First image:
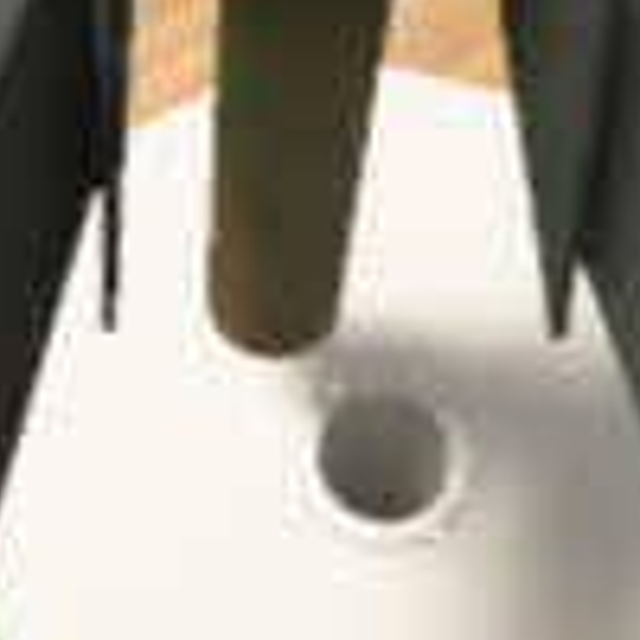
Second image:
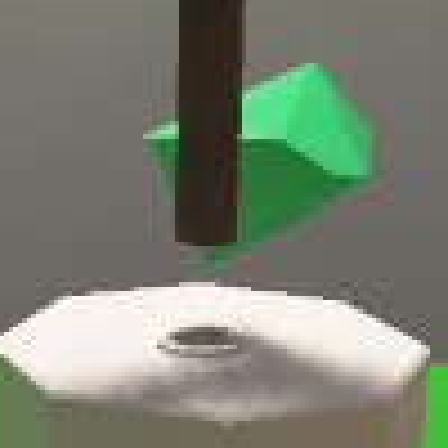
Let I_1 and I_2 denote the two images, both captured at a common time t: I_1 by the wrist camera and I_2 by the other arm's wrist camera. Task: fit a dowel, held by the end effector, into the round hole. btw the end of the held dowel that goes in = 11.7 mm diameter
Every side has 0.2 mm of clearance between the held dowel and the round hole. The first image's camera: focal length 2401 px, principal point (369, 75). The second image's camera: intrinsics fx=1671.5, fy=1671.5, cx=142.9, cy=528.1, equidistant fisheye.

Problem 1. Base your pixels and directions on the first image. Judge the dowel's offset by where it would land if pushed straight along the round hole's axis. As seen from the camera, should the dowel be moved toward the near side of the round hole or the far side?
near
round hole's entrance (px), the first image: (385, 456)
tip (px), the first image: (273, 296)
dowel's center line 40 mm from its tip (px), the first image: (298, 65)
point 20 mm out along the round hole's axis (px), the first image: (406, 372)
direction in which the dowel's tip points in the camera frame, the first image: [-0.08, 0.48, 0.87]
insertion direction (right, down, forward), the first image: [-0.08, 0.48, 0.87]
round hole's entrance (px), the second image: (201, 337)
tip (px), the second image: (205, 238)
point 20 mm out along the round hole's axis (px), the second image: (205, 228)
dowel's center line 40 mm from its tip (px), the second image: (211, 22)
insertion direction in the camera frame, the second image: [-0.02, 0.91, 0.40]
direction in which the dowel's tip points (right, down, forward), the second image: [-0.02, 0.92, 0.40]
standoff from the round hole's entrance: 15 mm
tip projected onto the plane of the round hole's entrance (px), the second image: (202, 315)
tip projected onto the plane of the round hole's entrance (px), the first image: (265, 362)
